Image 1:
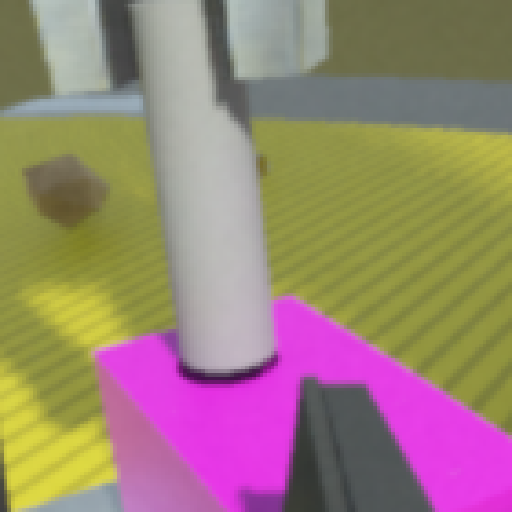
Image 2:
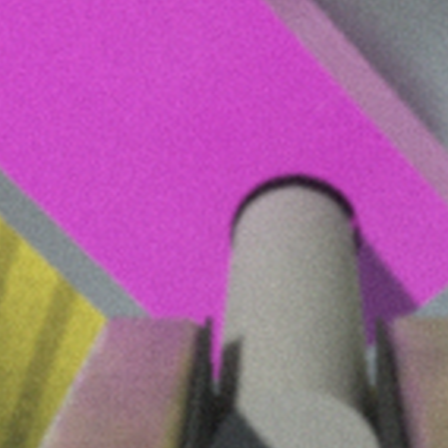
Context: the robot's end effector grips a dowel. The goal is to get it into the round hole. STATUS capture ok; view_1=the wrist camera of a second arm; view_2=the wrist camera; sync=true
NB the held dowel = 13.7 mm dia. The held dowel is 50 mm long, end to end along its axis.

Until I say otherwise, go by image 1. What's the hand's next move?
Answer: It's lined up and straight, so slide it straight in.
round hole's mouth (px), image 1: [227, 361]
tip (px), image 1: [228, 349]
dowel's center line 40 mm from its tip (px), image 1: [191, 70]
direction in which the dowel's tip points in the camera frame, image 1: [0.15, 0.88, 0.46]
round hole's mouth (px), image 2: [295, 236]
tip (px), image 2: [293, 245]
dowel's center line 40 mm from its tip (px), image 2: [294, 409]
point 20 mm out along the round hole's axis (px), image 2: [295, 305]
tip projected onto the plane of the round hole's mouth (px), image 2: [293, 240]
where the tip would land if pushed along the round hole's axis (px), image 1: [229, 360]

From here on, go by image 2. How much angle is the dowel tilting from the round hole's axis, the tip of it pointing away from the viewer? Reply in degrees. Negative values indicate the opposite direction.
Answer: 0
